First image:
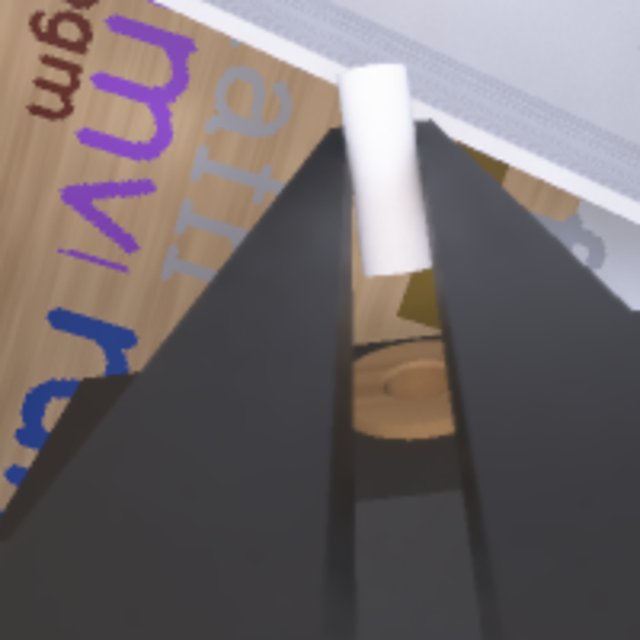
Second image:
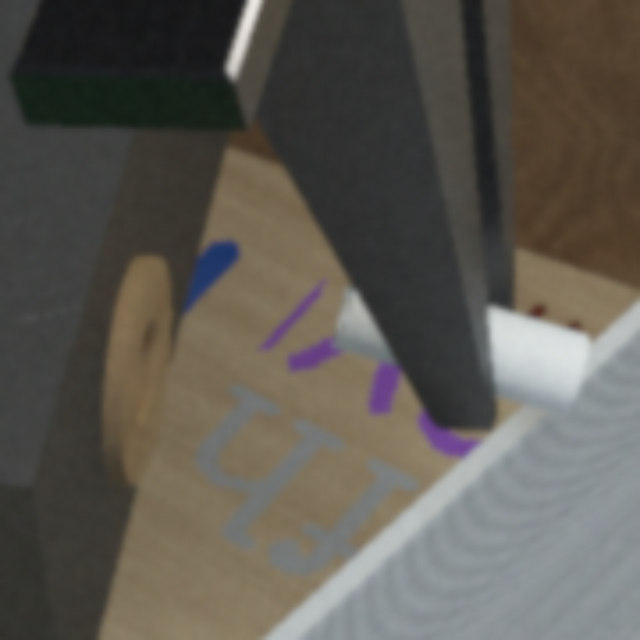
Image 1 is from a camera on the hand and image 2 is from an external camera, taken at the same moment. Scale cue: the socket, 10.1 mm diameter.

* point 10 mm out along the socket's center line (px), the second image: (240, 382)
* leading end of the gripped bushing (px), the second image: (345, 307)
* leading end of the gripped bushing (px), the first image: (398, 270)
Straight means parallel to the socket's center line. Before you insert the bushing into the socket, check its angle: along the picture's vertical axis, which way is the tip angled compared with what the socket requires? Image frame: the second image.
Up
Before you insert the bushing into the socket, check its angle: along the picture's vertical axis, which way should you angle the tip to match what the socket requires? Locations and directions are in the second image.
Down
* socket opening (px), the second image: (147, 371)
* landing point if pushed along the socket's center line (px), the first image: (421, 429)
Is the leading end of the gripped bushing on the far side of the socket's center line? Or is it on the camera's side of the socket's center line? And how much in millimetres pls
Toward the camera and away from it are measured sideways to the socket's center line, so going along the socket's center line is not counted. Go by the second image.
camera's side, 10.1 mm
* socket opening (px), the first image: (419, 379)
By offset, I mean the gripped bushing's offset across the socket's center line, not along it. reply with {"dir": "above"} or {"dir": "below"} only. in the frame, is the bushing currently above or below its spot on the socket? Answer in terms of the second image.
{"dir": "above"}
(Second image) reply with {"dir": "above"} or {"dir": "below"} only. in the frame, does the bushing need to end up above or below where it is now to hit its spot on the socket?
{"dir": "below"}
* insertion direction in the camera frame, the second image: [-0.99, -0.11, 0.13]
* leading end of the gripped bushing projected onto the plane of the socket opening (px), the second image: (138, 284)
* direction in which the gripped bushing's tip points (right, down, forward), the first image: [0.13, 0.99, -0.06]
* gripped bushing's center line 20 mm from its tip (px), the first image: (376, 107)
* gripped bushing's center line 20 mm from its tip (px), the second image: (533, 363)
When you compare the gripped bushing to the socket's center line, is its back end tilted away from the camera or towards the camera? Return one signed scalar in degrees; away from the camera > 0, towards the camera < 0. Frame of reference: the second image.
13
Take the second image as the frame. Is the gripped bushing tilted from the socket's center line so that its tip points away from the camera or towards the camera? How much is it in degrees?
towards, 13°
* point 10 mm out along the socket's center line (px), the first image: (410, 312)
